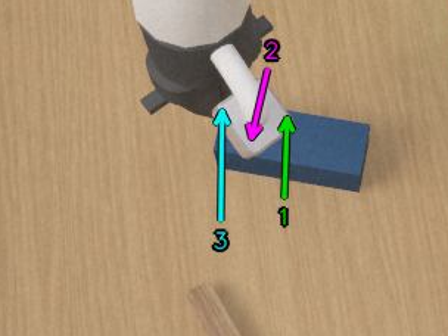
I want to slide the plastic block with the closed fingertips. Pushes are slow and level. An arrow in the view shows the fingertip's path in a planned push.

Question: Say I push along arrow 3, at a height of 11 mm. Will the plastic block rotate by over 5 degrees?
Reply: Yes
